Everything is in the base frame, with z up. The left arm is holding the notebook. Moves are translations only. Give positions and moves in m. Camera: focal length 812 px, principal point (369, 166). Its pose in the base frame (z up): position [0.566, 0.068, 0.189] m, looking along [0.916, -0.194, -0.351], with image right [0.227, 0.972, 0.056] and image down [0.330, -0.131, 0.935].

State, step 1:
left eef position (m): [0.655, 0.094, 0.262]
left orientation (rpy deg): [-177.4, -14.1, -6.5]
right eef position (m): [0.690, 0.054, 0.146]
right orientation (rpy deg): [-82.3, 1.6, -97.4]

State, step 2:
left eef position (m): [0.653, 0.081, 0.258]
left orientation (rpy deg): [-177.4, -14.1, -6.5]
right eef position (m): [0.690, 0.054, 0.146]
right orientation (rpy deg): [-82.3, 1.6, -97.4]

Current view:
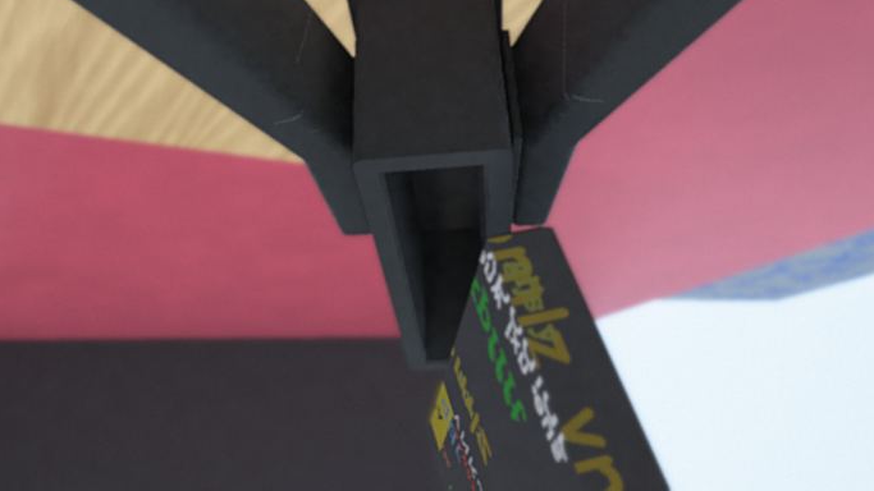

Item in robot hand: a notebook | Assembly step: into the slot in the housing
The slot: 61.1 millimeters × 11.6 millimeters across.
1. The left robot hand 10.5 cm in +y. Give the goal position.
[0.653, 0.186, 0.258]

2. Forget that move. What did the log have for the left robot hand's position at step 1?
[0.655, 0.094, 0.262]

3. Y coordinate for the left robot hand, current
0.081 m

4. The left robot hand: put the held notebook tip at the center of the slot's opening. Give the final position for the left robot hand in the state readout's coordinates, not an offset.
[0.664, 0.077, 0.248]

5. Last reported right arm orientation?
[-82.3, 1.6, -97.4]
